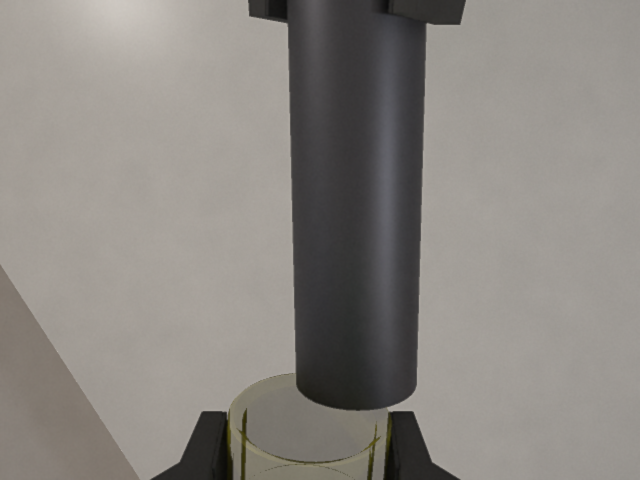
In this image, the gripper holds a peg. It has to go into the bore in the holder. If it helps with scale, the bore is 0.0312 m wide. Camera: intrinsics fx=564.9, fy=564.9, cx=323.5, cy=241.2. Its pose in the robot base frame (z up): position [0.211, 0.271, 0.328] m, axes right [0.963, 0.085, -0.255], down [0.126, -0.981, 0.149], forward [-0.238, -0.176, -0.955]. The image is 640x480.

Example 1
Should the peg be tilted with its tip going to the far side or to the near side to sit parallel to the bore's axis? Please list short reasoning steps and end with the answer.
If it were straight, the peg would be seen about 61° from end-on
It's seen about 64° from end-on
Its tail end leans 64 - 61 = 3° to the far side, so its tip points to the near side
Answer: far side

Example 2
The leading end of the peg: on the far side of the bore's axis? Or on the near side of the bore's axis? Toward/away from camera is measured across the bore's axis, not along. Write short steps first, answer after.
Tip at (355, 380), bore at (310, 412)
Gap along the axis ≈ 1.5 mm
Pushed straight in, it lands at (355, 385)
Its miss has a component of 30.5 px to the far side
Scale that way ≈ 2.21 px/mm
Offset = 30.5 / 2.21 = 13.8 mm
Answer: far side

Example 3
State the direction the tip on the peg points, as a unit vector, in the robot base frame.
[0.08, -0.99, -0.07]

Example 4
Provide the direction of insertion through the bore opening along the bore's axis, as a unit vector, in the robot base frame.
[0.00, -0.99, -0.10]

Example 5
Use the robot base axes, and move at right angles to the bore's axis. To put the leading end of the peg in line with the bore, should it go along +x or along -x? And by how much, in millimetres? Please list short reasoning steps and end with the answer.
Move right ≈ -10.4 mm, along [0.98, 0.02, -0.21]
Move to the far side ≈ -13.8 mm, along [-0.21, 0.10, -0.97]
x: -10.4 × 0.98 + -13.8 × -0.21 = -7.3 mm
Answer: 7.3 mm -x

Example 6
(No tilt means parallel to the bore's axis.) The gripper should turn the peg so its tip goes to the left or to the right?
So the tip goes to the left.

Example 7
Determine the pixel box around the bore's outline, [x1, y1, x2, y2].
[242, 378, 377, 455]

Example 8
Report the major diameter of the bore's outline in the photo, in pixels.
135

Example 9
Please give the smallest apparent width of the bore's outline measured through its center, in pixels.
76

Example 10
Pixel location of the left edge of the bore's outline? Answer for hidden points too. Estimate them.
(243, 406)

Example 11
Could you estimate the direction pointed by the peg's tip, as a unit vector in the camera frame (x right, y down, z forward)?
[0.01, 0.98, 0.22]

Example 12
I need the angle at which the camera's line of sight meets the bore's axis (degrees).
57

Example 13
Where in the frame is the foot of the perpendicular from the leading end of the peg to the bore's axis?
(310, 406)

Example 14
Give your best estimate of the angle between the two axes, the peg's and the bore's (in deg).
5
